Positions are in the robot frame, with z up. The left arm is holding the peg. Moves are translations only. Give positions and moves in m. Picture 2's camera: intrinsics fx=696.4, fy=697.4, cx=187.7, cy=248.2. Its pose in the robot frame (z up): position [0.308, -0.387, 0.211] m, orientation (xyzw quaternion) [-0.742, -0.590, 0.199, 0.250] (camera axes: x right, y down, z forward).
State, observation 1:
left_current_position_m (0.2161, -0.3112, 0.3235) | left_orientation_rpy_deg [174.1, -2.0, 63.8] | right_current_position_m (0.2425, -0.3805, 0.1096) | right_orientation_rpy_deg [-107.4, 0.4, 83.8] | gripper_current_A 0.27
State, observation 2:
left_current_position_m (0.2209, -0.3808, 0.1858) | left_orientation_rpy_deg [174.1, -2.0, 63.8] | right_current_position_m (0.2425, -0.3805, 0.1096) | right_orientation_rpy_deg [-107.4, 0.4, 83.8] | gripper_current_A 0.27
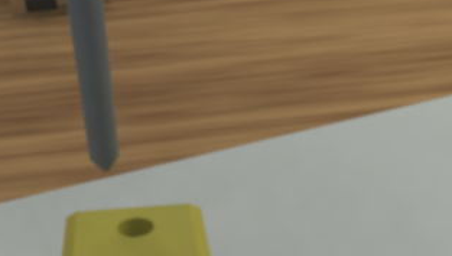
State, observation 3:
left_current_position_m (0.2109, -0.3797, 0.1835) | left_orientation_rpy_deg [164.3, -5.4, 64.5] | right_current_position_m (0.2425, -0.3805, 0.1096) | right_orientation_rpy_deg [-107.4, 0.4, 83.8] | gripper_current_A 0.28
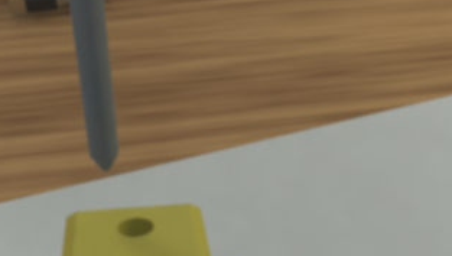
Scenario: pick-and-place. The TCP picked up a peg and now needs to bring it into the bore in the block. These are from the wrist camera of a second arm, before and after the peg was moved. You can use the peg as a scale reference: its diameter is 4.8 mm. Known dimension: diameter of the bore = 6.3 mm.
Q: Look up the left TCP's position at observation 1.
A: (0.2161, -0.3112, 0.3235)
